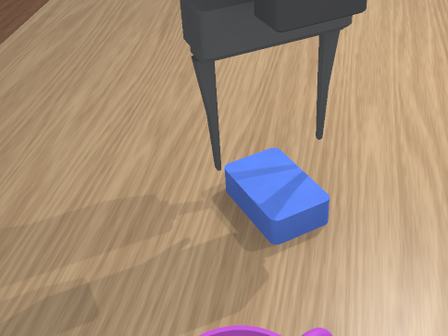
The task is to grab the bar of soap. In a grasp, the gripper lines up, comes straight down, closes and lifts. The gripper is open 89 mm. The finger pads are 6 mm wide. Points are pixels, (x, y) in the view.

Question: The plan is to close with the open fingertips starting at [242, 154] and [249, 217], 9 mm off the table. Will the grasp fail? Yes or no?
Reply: Yes
